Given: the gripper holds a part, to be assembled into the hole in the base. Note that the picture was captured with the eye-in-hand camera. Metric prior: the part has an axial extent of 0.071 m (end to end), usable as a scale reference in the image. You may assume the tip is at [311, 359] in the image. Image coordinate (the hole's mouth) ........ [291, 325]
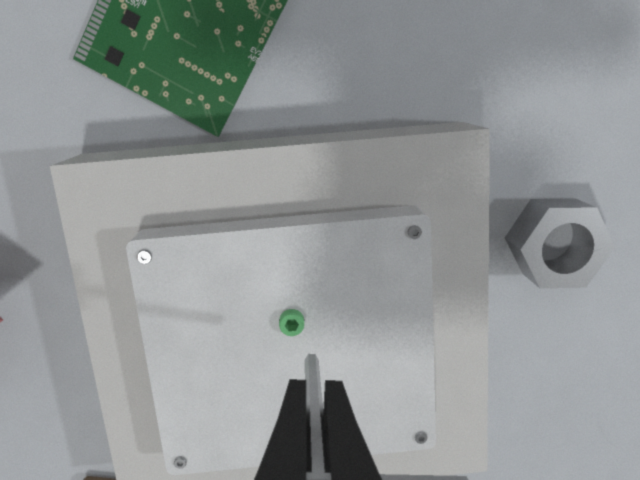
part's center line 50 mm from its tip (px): [315, 434]
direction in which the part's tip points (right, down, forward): [-0.03, -0.08, 1.00]
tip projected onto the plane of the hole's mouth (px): [308, 321]

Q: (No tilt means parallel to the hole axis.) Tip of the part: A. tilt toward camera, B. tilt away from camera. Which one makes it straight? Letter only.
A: A

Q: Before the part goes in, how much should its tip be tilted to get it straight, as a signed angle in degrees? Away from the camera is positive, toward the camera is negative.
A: -11°

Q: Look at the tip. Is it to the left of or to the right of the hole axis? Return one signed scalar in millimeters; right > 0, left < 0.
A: 5.4

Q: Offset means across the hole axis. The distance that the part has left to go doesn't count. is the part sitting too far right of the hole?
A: yes

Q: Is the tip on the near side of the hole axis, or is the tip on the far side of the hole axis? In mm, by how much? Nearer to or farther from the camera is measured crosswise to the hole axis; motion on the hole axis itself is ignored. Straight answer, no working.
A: near side, 0.9 mm

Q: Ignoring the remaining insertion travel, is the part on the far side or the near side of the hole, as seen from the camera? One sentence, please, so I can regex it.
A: It is on the near side.
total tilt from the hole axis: 11°
